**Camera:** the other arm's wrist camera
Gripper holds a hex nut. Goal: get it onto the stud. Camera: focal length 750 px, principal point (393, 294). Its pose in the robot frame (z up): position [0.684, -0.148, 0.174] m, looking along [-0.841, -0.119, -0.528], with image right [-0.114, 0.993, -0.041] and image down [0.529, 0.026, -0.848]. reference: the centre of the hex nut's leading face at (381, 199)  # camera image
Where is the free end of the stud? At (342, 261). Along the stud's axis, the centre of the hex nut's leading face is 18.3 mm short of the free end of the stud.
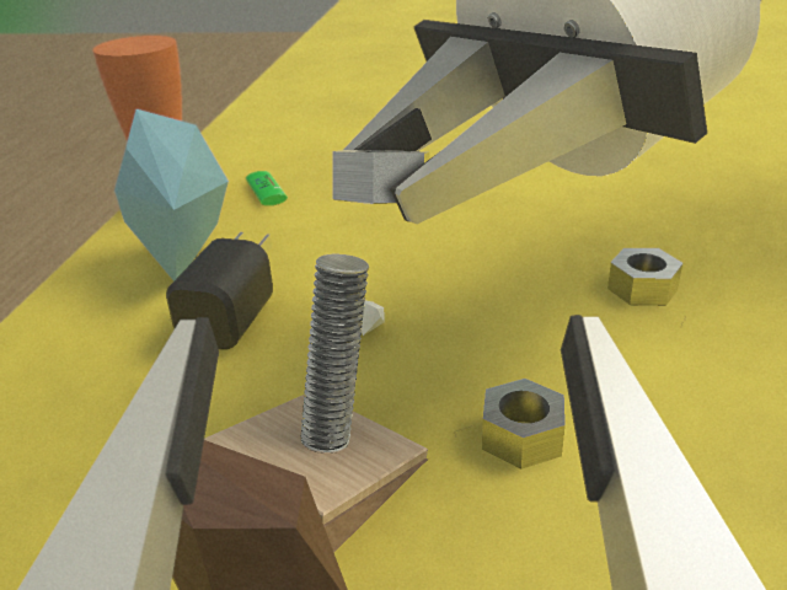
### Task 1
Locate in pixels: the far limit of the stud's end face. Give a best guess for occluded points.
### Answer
(343, 254)

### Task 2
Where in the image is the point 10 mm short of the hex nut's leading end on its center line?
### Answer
(382, 164)

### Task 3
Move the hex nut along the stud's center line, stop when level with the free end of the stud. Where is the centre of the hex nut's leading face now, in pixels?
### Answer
(375, 259)

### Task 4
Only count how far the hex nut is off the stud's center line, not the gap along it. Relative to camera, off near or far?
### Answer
Far

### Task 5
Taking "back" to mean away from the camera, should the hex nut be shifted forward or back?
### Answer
forward

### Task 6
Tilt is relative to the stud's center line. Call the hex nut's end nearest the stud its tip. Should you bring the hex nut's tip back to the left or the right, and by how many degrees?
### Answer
The left, 6°

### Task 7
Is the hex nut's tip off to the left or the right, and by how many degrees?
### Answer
The right, 6°

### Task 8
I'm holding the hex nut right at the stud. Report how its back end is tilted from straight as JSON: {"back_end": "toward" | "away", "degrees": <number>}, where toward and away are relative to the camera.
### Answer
{"back_end": "away", "degrees": 8}

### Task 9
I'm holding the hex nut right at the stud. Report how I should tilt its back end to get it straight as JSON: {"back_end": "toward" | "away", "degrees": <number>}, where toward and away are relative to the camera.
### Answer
{"back_end": "toward", "degrees": 8}

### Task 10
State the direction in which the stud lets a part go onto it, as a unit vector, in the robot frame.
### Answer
[0.22, -0.13, -0.97]

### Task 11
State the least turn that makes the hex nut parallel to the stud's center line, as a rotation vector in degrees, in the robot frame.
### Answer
[-6, 7, -2]

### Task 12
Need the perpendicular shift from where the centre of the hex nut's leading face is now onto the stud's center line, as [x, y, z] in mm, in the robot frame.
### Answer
[6.6, -8.4, 2.7]

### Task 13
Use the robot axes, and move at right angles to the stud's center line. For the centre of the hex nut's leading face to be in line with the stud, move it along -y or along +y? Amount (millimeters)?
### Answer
-y, 8.4 mm
